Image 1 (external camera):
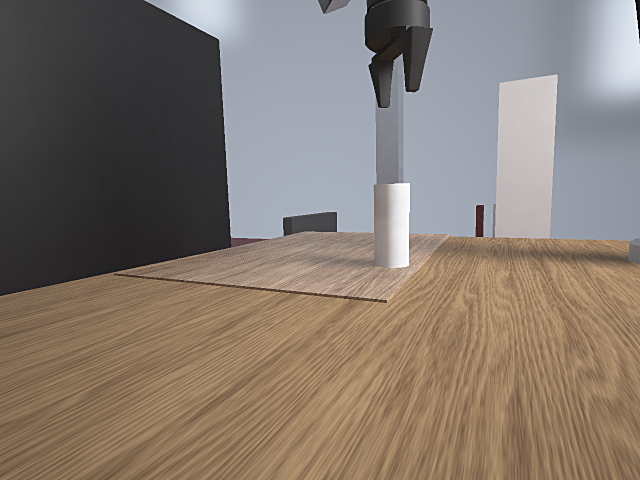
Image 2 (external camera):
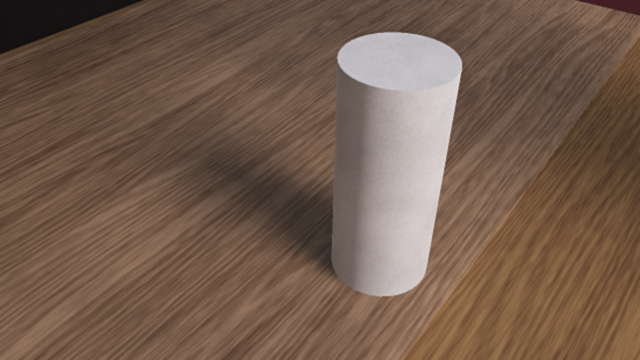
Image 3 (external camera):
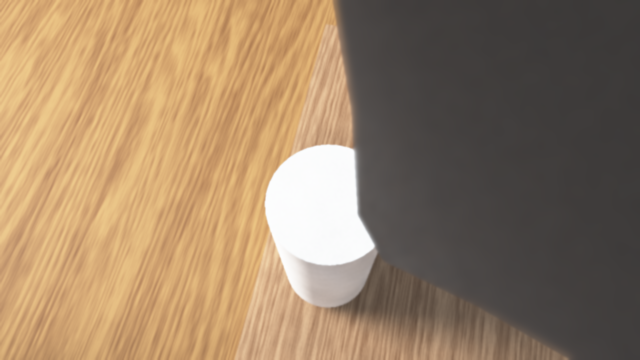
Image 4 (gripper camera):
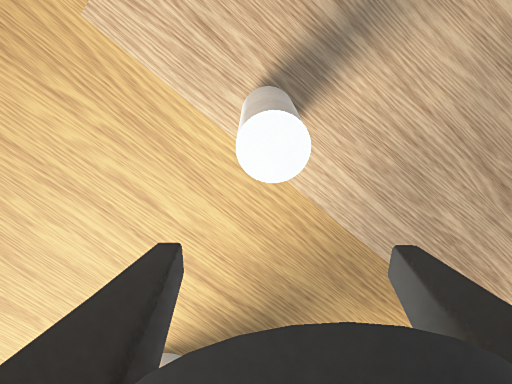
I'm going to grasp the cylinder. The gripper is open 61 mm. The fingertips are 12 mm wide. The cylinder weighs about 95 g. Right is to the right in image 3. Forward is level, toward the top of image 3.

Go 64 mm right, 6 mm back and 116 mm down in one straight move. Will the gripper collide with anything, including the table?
No
